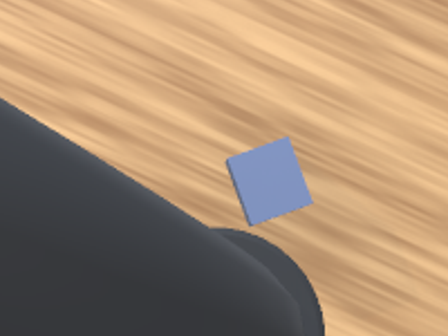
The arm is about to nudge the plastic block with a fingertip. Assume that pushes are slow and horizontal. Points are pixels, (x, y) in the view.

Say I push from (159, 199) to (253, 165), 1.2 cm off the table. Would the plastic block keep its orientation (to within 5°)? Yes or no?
No
